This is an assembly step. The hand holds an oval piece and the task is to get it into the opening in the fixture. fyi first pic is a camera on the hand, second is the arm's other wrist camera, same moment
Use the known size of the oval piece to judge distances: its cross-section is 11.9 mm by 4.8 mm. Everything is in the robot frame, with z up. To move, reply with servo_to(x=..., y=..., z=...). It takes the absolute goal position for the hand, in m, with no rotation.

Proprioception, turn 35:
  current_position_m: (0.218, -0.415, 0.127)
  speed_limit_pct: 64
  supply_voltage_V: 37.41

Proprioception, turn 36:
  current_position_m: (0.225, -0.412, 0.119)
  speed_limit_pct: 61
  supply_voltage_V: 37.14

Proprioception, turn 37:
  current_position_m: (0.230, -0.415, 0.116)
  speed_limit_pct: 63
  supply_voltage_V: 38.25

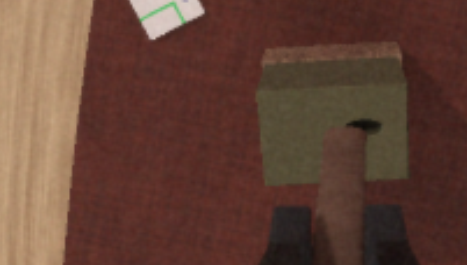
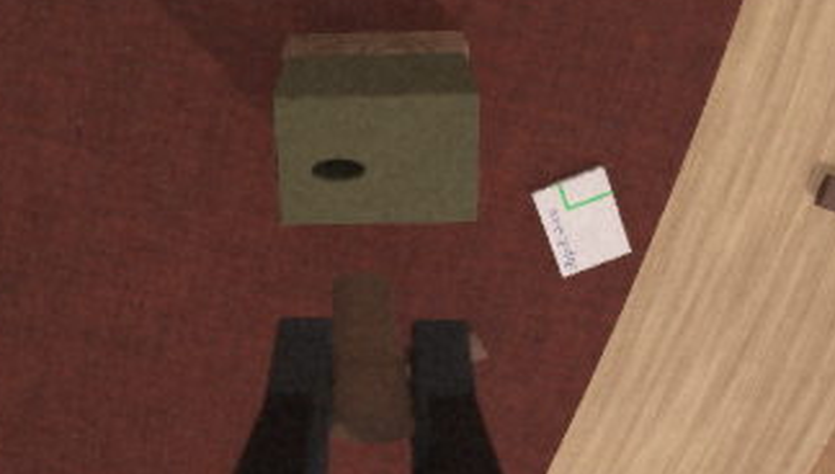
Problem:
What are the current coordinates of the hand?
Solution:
(0.230, -0.415, 0.116)
